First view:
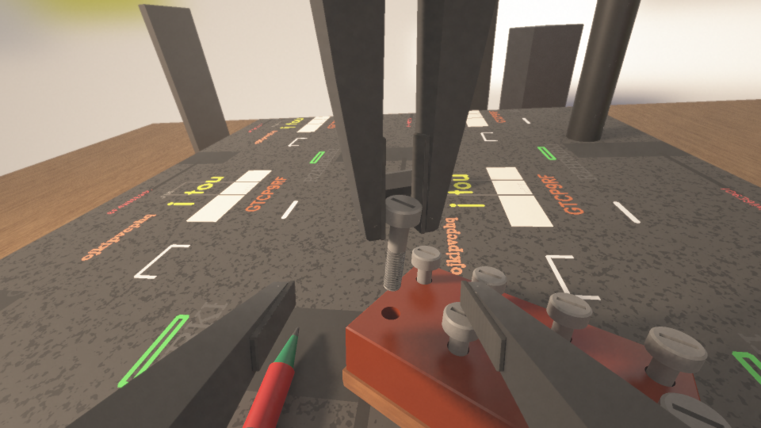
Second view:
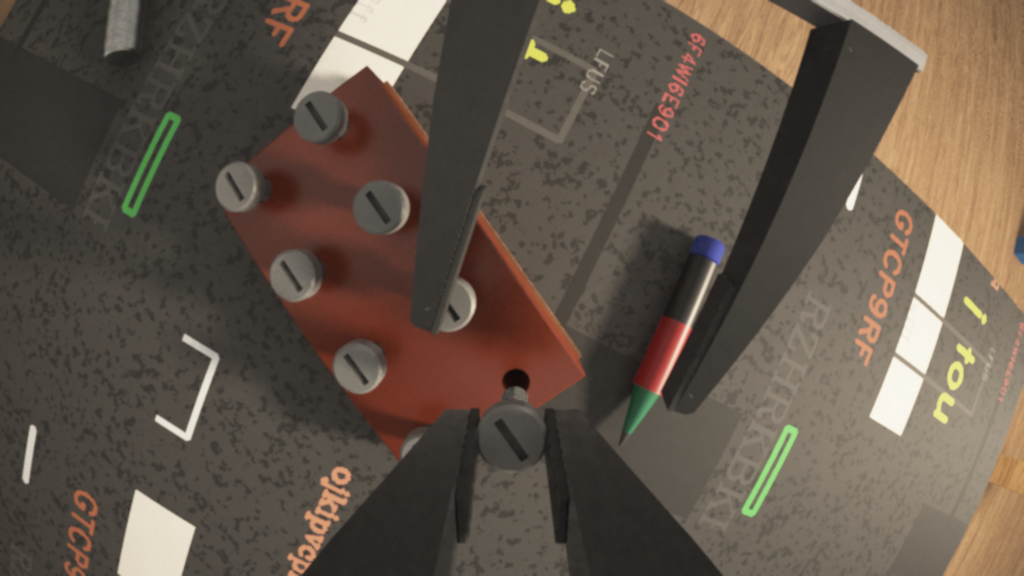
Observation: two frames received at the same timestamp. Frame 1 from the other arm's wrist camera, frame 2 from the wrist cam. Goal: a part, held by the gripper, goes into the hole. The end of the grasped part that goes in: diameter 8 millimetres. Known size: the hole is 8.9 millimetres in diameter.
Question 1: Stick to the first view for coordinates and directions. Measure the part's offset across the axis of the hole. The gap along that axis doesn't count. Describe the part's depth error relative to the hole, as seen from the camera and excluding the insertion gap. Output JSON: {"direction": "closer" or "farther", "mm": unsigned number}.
{"direction": "farther", "mm": 0.9}

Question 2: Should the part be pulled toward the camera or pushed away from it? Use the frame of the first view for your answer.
pulled

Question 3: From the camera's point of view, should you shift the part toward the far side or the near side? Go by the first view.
The near side

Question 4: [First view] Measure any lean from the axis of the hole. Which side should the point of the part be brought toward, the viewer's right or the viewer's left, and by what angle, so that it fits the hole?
The viewer's right, 3°

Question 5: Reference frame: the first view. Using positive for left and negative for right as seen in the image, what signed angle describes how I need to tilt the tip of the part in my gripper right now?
-3°

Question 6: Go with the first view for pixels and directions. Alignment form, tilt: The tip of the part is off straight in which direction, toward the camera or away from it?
The tip is off straight by 6° away from the camera.

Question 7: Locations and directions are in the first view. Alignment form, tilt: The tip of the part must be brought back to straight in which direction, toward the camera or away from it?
The tip must be brought back 6° toward the camera.
